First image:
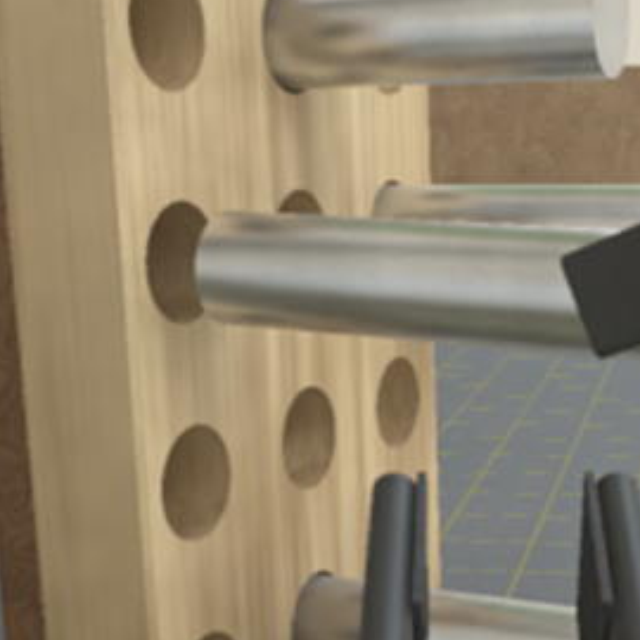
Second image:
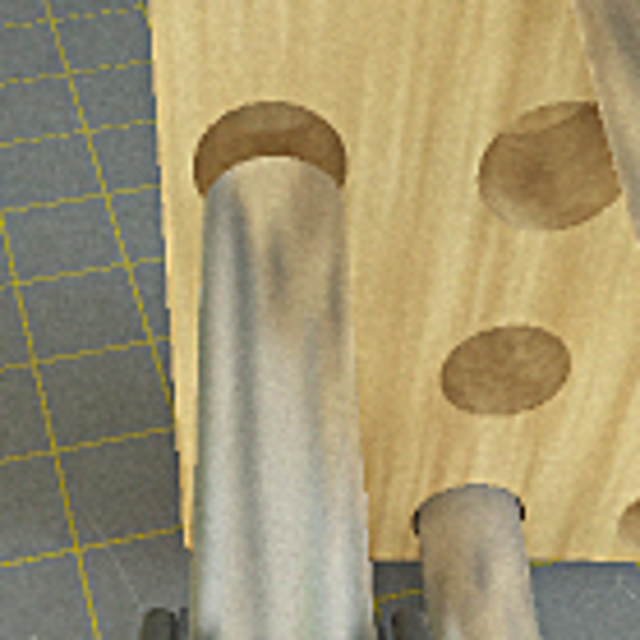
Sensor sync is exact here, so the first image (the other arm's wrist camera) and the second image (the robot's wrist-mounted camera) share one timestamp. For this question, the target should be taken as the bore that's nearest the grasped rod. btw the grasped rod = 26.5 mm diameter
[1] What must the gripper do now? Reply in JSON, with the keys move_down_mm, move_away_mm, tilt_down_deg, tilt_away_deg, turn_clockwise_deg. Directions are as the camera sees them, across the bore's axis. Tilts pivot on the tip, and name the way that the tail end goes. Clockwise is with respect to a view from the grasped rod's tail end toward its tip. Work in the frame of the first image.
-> {"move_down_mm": -0.9, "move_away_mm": -0.6, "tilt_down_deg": -2, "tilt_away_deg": 0, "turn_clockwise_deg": 0}
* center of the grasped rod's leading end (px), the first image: x=228, y=267
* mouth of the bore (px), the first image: x=183, y=263
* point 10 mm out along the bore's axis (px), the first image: x=218, y=263
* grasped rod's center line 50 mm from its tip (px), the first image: x=419, y=281
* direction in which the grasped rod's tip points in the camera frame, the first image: [-0.91, -0.11, 0.41]
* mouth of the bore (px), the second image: x=270, y=170
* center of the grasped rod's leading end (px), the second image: x=273, y=216
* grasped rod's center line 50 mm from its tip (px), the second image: x=277, y=428
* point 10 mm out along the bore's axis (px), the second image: x=270, y=204
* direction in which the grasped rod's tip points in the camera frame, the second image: [0.00, -0.84, 0.54]
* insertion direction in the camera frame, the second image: [0.00, -0.82, 0.57]
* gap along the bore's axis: 12 mm
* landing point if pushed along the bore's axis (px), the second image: x=272, y=174
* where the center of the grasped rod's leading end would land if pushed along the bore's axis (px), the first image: x=184, y=266
